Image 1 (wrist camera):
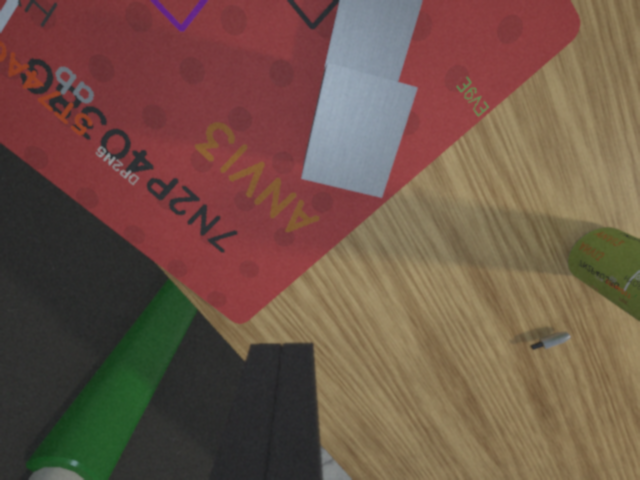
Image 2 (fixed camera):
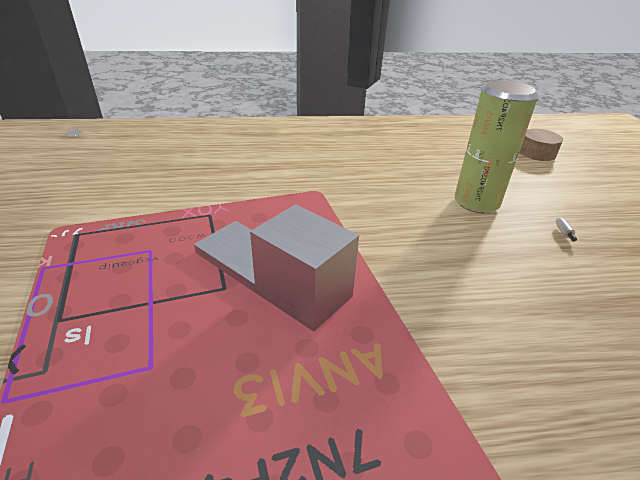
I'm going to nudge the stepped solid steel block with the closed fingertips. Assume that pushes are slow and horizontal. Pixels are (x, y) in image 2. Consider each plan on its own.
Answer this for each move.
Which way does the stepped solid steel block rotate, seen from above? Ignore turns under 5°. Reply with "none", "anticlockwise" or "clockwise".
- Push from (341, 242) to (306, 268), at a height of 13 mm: none
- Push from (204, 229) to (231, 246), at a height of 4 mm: none
